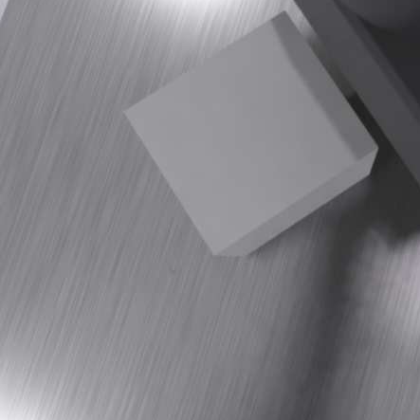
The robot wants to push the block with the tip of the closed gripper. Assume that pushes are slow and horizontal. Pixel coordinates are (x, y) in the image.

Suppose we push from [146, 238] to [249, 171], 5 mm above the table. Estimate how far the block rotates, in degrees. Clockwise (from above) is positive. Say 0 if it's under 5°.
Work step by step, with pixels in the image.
In the image, it goes mostly right.
The center of mass is at [263, 147]. Projected to the push's height, it's at [271, 158].
The push's line passes through the center of mass.
Pushing right, through the center of mass, slides it with almost no turn.
Answer: 0
